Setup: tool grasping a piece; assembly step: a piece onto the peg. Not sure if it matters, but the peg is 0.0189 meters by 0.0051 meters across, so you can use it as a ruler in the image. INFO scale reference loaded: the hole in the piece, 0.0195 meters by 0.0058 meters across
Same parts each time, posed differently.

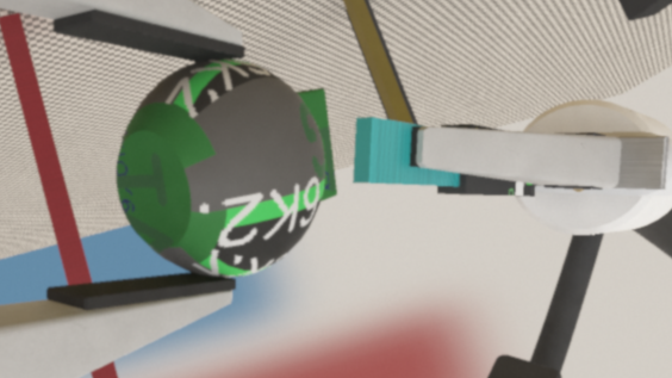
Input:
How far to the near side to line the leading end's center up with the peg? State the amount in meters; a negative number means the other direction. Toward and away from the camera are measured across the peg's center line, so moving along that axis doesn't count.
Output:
-0.0038
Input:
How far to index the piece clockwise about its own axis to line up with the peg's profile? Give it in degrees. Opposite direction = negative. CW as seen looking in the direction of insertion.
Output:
3
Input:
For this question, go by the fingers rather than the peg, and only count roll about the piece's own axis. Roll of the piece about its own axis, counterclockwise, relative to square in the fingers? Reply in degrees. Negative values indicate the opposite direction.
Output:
3
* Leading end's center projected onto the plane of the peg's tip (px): (374, 150)

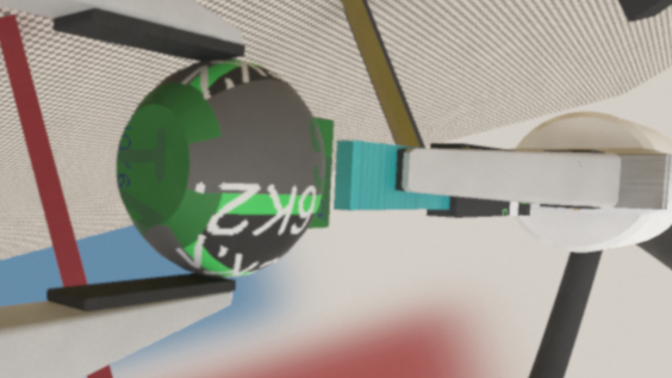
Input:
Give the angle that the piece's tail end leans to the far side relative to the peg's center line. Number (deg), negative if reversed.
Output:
0
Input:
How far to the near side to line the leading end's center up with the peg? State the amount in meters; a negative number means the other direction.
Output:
0.0000
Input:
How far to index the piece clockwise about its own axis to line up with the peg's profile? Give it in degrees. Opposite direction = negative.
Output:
0
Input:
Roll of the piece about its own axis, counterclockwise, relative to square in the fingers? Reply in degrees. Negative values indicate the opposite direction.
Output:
0
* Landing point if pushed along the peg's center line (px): (343, 175)

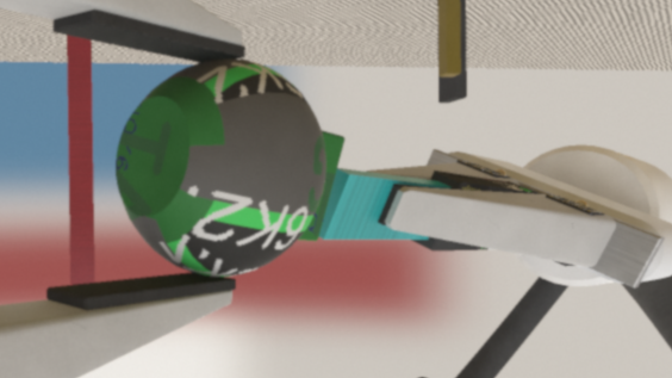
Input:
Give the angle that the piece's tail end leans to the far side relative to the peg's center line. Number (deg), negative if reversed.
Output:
0
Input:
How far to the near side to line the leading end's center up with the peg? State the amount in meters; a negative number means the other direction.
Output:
-0.0020
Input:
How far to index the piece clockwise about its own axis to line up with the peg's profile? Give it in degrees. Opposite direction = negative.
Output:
9
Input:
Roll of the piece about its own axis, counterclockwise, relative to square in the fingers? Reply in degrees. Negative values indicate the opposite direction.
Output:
-11
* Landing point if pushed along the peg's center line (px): (337, 186)

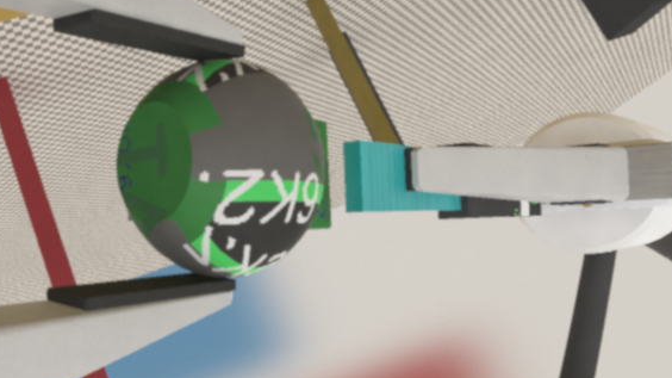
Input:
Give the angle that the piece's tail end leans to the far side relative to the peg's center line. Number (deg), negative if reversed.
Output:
-1
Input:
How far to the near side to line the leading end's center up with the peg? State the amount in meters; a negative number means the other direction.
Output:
0.0042
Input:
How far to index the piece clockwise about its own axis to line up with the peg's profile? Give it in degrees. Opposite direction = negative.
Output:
1
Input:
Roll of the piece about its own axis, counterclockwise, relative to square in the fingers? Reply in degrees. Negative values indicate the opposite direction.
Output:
7
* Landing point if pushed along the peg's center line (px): (339, 178)

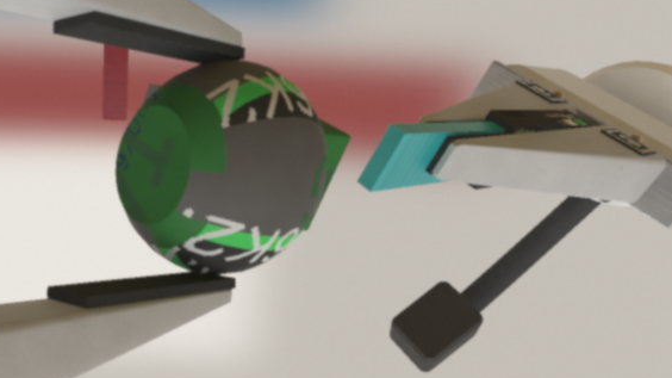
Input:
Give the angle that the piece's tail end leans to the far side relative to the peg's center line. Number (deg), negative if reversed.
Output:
-3
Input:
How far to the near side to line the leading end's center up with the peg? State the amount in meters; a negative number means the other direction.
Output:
0.0047
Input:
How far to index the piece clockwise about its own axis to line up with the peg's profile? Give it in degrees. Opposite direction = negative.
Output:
8
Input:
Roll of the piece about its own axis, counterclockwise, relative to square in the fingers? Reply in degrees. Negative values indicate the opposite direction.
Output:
-26
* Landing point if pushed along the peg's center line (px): (365, 168)

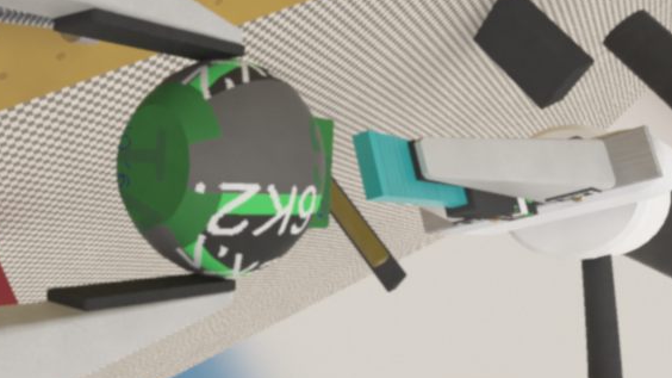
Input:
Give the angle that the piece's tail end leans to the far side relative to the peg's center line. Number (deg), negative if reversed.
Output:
2
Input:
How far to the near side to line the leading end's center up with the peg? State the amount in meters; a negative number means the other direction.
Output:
0.0027
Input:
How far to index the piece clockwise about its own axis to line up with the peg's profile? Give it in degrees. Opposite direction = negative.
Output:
-18
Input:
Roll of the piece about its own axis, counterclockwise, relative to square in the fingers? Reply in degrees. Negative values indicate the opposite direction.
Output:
0
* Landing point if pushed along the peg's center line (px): (355, 179)

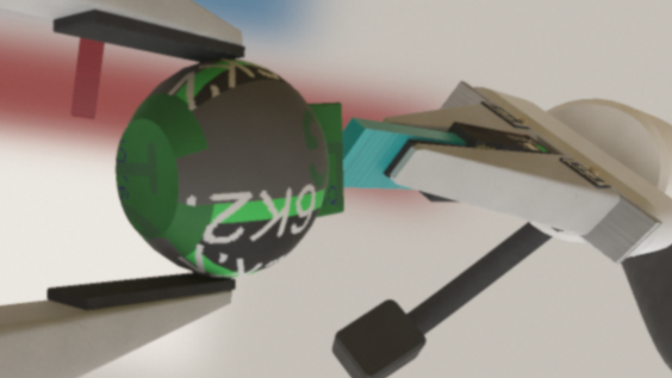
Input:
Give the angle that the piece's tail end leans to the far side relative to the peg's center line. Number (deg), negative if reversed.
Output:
5
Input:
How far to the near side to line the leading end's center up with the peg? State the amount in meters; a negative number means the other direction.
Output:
-0.0018
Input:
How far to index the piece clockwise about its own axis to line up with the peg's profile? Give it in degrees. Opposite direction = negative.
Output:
37
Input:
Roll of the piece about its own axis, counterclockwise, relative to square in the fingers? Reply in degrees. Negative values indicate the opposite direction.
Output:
0
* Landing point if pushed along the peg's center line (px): (343, 159)
